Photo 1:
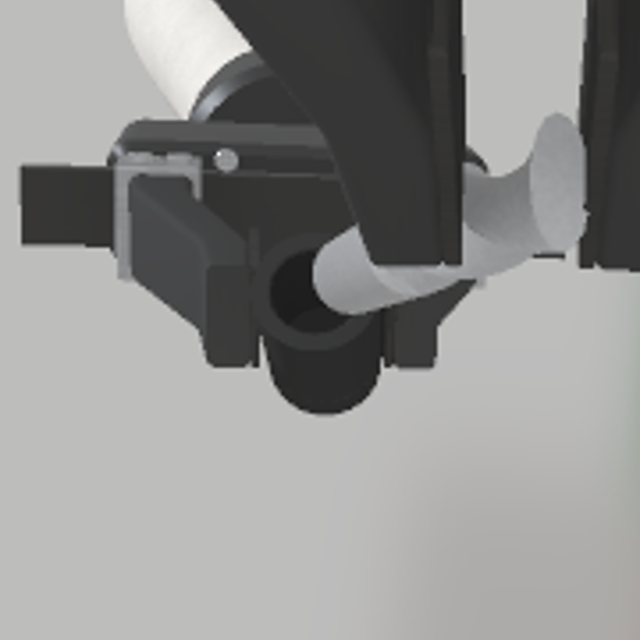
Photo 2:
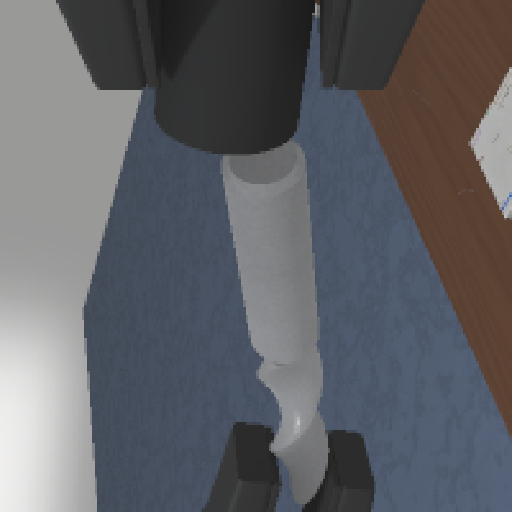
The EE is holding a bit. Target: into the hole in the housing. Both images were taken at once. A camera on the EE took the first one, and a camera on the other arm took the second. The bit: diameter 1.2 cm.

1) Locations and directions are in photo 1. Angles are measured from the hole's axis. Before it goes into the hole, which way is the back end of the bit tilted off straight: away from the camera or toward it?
The back end is tilted 18° toward the camera.
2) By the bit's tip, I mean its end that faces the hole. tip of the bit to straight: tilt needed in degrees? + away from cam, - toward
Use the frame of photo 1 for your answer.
-18°
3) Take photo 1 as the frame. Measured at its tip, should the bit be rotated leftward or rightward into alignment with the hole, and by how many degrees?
Rightward, 9°
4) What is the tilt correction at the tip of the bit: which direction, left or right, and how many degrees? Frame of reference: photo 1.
Right, 9°
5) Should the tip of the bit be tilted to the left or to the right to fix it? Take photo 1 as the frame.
The tip should be tilted to the right.
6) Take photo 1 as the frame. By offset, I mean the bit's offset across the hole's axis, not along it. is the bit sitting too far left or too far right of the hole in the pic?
too far right
